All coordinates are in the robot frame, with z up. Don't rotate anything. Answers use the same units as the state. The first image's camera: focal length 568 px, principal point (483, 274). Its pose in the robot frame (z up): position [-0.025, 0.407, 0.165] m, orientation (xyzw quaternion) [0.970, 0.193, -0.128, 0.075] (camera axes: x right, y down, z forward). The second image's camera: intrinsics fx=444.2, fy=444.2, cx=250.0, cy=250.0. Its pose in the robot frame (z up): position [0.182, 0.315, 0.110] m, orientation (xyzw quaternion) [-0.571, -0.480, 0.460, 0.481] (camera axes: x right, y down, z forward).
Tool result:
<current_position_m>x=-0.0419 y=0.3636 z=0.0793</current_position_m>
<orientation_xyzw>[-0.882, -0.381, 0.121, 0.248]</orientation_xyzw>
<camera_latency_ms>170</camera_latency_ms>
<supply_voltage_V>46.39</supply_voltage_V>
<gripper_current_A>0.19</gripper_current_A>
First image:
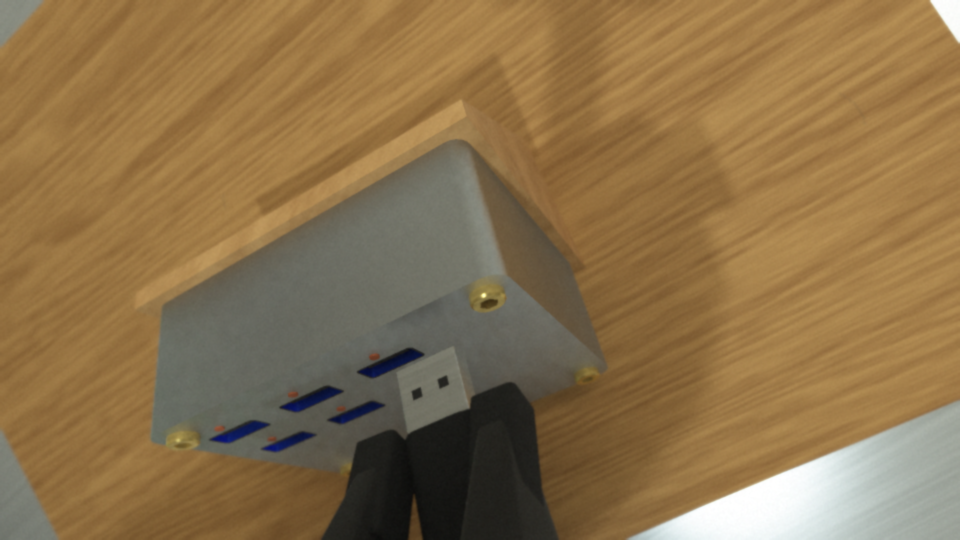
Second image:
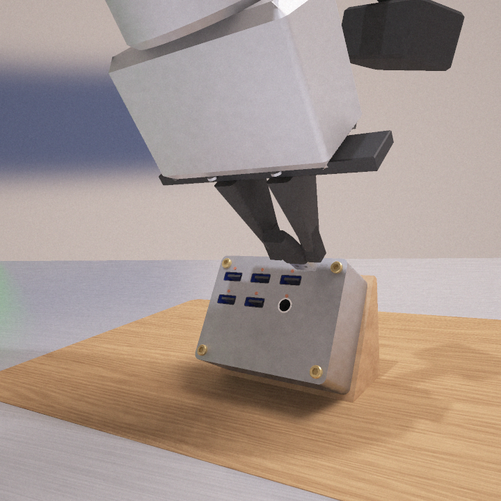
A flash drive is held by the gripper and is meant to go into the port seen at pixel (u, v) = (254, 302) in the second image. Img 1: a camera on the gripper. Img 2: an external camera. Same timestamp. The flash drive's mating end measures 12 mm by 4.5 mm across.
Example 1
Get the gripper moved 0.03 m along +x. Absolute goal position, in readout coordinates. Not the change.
x=-0.0119 y=0.3636 z=0.0793

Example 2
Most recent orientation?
[-0.882, -0.381, 0.121, 0.248]
